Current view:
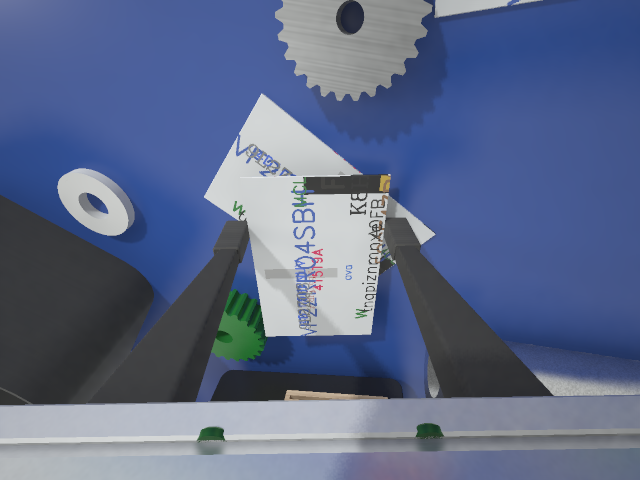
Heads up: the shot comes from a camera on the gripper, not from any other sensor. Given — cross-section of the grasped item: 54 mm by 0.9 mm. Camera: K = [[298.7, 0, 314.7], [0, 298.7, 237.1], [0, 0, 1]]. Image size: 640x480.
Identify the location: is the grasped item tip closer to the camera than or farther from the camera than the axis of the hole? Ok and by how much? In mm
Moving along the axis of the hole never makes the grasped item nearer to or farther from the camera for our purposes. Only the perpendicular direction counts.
7 mm farther
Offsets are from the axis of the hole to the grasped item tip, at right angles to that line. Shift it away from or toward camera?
Toward
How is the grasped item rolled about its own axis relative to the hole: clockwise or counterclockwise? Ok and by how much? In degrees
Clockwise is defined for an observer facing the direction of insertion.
11 degrees counterclockwise
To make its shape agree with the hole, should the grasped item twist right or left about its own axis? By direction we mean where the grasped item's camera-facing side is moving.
left
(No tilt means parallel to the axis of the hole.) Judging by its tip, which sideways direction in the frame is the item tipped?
Left
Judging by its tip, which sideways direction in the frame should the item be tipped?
Right
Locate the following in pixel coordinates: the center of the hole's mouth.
(334, 400)
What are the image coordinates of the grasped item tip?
(318, 335)
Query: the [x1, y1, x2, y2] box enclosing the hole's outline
[289, 395, 382, 406]
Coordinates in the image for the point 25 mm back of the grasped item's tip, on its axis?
(317, 299)
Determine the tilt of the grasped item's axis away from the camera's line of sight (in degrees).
39
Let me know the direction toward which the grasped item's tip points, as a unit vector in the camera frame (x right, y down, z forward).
[0.02, 0.84, 0.54]
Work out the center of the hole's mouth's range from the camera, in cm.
20.0 cm
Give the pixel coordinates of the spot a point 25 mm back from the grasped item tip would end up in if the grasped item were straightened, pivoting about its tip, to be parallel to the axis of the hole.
(306, 301)
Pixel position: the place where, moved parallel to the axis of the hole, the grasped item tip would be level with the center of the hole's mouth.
(336, 387)
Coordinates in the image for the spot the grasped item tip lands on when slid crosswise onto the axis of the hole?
(315, 348)
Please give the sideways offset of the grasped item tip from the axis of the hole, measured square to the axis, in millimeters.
8
